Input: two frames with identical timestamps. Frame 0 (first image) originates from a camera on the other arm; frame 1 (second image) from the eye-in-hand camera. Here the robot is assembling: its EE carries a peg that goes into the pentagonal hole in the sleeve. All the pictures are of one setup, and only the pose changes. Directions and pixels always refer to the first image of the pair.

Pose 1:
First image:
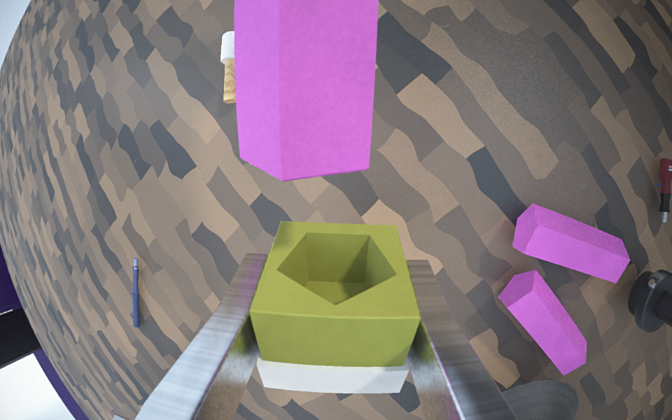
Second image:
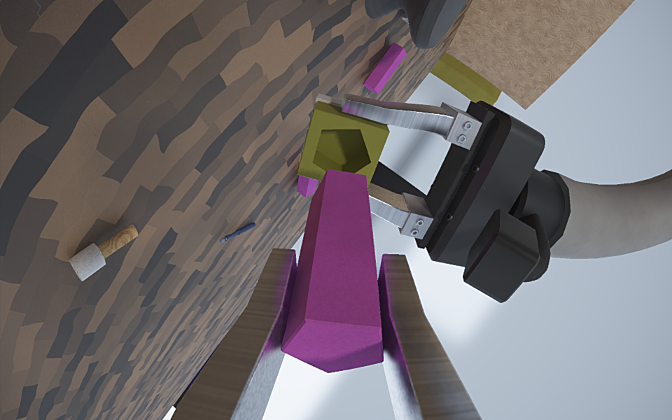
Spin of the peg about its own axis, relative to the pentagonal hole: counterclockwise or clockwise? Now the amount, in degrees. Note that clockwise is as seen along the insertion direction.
clockwise, 10°

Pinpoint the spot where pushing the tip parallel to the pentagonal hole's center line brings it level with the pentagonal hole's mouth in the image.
(309, 267)

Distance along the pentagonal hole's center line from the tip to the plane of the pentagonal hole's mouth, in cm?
3.0 cm

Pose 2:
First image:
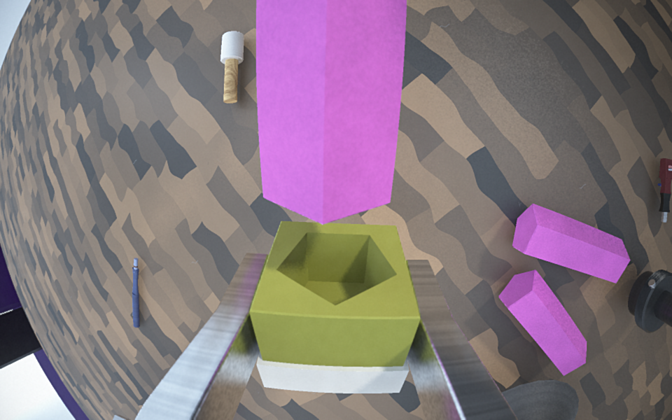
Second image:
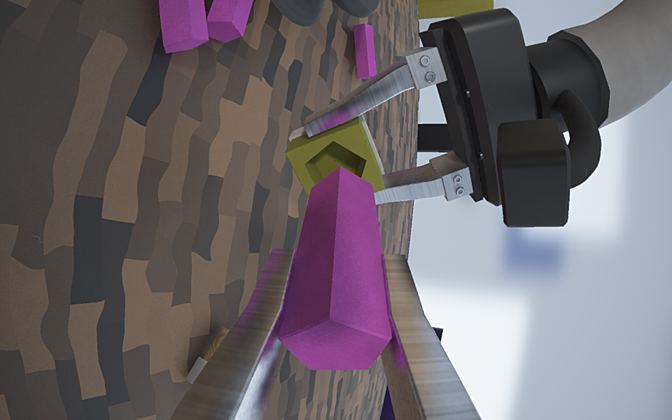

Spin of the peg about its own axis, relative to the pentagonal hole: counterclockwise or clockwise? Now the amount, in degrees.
0°

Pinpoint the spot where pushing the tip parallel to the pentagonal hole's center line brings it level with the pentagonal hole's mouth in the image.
(326, 267)

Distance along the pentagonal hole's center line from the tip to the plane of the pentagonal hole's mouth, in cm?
2.1 cm

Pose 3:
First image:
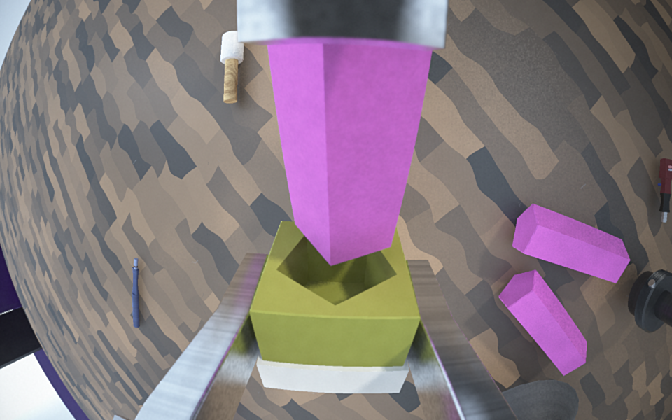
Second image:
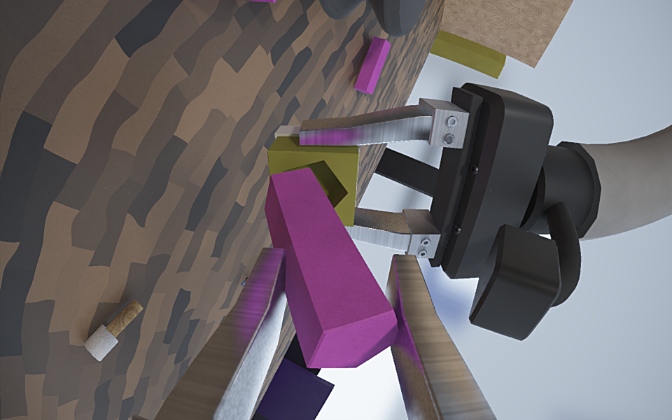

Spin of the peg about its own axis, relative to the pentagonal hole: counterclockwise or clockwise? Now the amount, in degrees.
clockwise, 15°

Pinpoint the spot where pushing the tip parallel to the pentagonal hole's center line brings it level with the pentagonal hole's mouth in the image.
(344, 244)

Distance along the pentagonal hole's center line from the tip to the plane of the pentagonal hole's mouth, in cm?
0.7 cm
